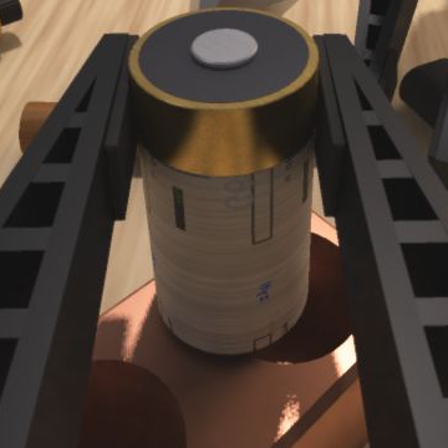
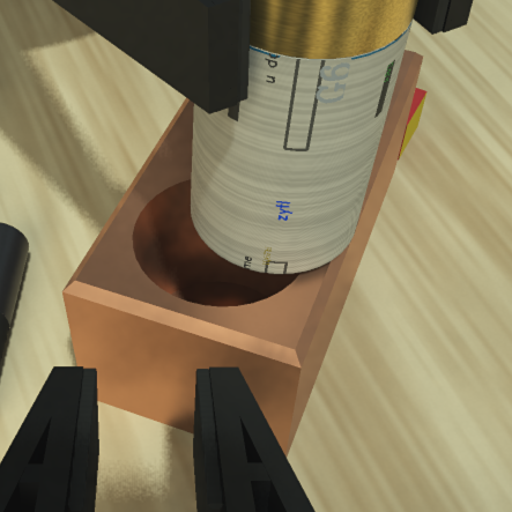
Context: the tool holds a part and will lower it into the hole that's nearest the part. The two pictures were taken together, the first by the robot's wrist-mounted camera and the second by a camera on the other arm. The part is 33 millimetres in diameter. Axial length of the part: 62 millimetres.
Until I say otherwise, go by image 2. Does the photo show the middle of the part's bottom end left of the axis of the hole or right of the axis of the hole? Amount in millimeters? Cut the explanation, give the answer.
right, 10 mm
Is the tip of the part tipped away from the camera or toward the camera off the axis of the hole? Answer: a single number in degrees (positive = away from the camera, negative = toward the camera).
0.9
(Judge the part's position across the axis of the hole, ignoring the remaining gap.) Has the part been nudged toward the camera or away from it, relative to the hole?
Away from it
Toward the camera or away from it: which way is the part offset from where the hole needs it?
Away
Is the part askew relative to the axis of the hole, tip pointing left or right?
left
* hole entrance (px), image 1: x=285, y=288
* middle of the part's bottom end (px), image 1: x=232, y=285
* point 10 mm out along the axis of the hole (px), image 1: x=287, y=258
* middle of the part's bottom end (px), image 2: x=273, y=210
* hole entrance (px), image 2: x=221, y=237
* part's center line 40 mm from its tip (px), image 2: x=300, y=33
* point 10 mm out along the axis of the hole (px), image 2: x=223, y=199
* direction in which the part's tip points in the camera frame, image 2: [-0.04, 0.57, 0.82]
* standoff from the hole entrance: 2 mm
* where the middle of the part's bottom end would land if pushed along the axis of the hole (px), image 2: x=273, y=216
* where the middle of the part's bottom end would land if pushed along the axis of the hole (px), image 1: x=232, y=290
